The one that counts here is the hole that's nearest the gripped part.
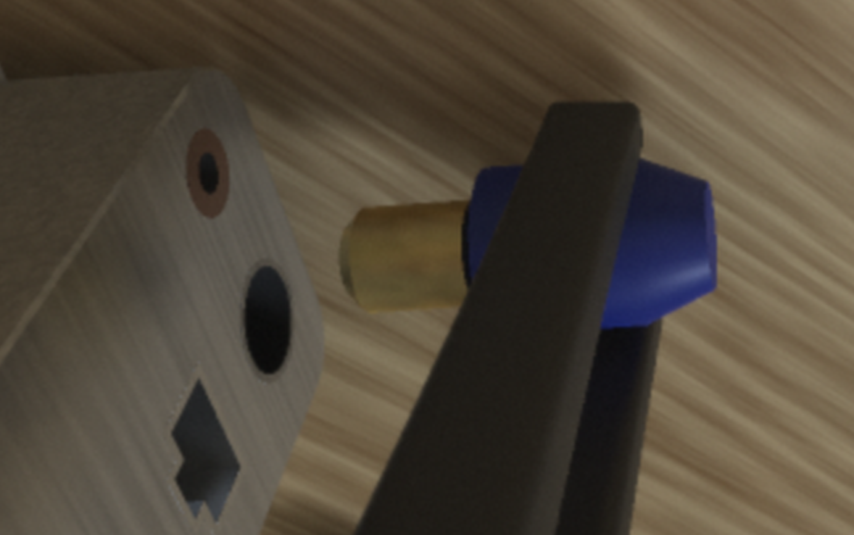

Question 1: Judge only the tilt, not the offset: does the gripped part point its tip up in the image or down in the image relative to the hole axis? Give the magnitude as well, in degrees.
0°

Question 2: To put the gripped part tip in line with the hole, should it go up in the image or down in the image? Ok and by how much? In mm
5.4 mm down

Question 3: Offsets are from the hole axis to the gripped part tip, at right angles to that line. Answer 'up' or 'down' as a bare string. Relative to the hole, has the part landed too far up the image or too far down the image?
up

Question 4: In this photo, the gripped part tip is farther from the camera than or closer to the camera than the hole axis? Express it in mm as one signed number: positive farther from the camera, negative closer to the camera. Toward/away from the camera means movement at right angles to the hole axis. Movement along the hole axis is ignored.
-3.0

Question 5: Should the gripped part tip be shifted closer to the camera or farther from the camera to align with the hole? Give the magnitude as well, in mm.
3.0 mm farther
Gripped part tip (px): (353, 261)
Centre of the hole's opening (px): (268, 320)
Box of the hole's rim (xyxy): [243, 265, 290, 374]
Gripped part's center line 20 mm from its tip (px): (551, 246)
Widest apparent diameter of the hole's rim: 109 px
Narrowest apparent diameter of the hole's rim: 47 px
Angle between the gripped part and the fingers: 94°

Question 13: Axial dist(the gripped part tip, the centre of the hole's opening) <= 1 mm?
No
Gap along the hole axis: 10.0 mm
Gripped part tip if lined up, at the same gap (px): (366, 312)
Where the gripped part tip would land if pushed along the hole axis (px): (253, 268)
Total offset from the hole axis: 6.1 mm
